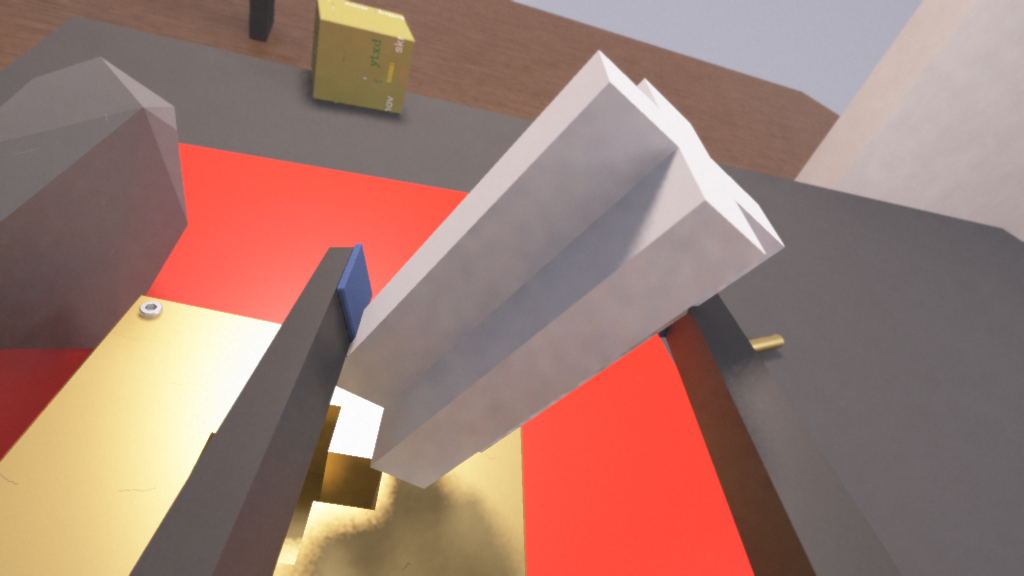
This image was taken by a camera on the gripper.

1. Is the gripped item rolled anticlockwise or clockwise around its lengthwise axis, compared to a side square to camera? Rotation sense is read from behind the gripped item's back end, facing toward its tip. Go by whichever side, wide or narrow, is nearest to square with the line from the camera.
anticlockwise
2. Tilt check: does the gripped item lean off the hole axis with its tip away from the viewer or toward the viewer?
away
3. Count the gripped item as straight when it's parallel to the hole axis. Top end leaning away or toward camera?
toward
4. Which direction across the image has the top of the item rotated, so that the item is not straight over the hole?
Right
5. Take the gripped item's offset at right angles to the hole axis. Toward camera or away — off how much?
7.3 mm away from the camera.
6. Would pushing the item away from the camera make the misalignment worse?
Yes
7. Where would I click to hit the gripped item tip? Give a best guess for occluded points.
(413, 396)
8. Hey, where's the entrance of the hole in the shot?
(292, 470)
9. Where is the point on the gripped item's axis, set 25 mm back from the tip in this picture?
(486, 333)
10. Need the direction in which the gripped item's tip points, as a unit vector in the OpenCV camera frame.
[-0.64, 0.57, 0.51]
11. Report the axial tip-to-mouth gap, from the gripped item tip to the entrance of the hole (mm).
21.9 mm
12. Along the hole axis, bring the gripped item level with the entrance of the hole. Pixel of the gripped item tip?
(394, 454)
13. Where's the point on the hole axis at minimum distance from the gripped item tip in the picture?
(299, 408)
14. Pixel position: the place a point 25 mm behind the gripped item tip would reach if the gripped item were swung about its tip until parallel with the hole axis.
(439, 310)
